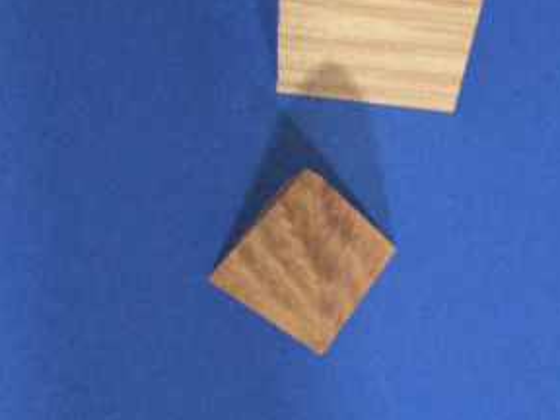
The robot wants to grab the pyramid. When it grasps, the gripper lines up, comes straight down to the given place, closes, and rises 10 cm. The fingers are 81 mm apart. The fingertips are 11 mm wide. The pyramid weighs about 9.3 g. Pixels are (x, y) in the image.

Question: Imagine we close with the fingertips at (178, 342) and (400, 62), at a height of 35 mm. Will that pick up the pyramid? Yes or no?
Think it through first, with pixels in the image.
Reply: Way in: clear.
The fingers overlap it by 5 mm from their tips.
Width at the pads: 5 mm
Once gripped, the pads press on it about 20° from head-on.
Weight: about 9.3 g
Center of mass: (304, 242), 0 mm horizontally from the middle of where it's gripped
The pads can hold that.
Answer: Yes
